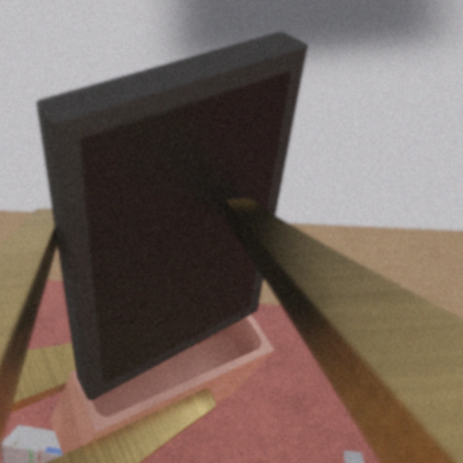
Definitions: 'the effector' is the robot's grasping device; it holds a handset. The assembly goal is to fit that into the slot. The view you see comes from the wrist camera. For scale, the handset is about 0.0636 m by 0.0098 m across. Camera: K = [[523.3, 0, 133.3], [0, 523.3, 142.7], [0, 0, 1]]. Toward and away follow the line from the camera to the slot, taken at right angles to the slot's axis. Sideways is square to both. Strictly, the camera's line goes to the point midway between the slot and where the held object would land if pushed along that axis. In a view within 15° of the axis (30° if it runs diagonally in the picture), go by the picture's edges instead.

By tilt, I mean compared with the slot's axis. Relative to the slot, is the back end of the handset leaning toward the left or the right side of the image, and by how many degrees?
Toward the left side, 17 degrees

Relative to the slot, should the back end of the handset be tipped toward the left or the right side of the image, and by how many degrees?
Toward the right side, 17 degrees

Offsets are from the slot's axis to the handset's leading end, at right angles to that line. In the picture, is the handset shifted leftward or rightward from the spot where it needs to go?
It's shifted leftward.

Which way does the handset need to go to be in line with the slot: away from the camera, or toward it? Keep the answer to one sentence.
It needs to go away from the camera.
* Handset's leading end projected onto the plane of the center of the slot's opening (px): x=159, y=359
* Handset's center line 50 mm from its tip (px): x=176, y=228

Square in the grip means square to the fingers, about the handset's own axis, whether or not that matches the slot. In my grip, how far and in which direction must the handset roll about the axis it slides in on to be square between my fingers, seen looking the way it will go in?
26° clockwise

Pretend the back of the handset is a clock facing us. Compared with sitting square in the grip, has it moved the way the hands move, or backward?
It has moved backward, 26°.

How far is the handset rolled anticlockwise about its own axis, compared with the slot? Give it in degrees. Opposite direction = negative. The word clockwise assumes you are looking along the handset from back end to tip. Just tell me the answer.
+1
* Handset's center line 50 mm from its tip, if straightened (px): x=232, y=249
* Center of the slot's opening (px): x=180, y=359
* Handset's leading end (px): x=172, y=340
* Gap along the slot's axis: 14 mm
